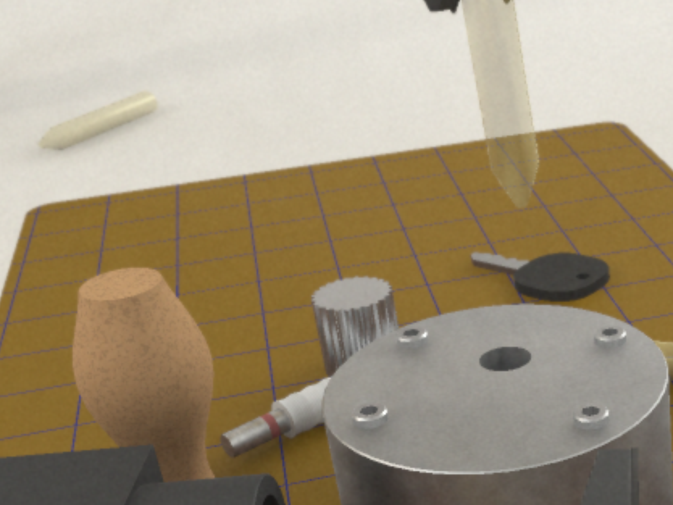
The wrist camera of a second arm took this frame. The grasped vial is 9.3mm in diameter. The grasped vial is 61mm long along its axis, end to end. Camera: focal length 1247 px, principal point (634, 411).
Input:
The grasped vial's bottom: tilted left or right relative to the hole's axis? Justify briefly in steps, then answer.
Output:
Bottom at (521, 205)
30 mm back along its center line: (496, 53)
If it were straight, that would be at (505, 51)
The difference has a component of 9.6 px left
At about 5.46 px/mm, that's 9.6 / 5.46 = 1.8 mm
Its tail end leans asin(1.8 / 30) = 3° that way, so its bottom points right
Answer: right
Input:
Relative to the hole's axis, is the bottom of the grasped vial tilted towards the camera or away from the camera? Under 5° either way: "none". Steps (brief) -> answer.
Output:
If it were straight, the grasped vial would be seen about 69° from end-on
It's seen about 67° from end-on
Its tail end leans 69 - 67 = 2° towards the camera, so its bottom points away from the camera
Answer: none
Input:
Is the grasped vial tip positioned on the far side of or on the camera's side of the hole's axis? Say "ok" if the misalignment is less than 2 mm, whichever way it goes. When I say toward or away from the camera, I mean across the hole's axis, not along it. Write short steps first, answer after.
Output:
Bottom at (521, 205), hole at (505, 358)
Gap along the axis ≈ 31.4 mm
Pushed straight in, it lands at (536, 347)
Its miss has a component of 7.9 px away from the camera
Scale that way ≈ 2.21 px/mm
Offset = 7.9 / 2.21 = 3.6 mm
Answer: far side
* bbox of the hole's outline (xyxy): [479, 346, 531, 371]
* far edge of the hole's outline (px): (504, 346)
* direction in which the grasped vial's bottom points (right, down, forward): [0.10, 0.84, 0.54]
